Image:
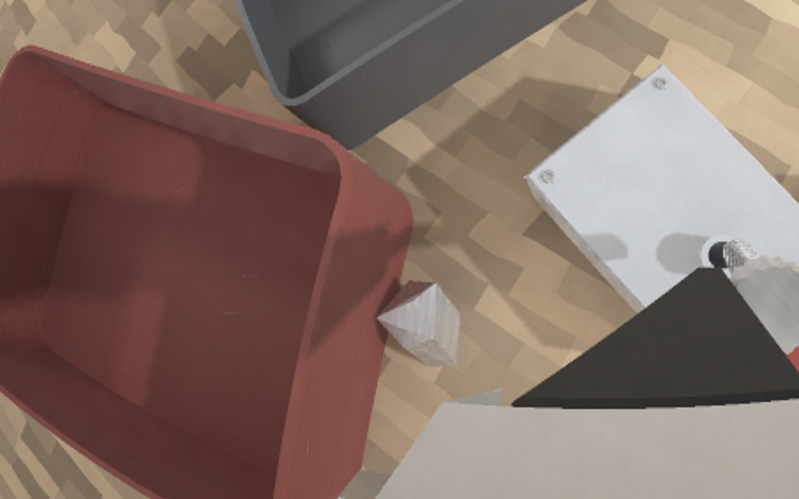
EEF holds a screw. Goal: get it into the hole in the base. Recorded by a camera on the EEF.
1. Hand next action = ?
Swing the screw's back end 4 degrees right and 21 degrees up in the image, pivoting on its leading end. Shift the screw 1.3 mm left and 0.8 mm up in the image. Then slide it straight in.
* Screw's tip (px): (736, 252)
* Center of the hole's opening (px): (722, 255)
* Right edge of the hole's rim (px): (736, 254)
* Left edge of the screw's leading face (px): (722, 252)
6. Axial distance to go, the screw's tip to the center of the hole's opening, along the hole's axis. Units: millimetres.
Unclear when looking along the axis: probably 0 to 20 mm. A look from the side would settle it.
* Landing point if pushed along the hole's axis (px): (726, 257)
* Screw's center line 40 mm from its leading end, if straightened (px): (778, 228)
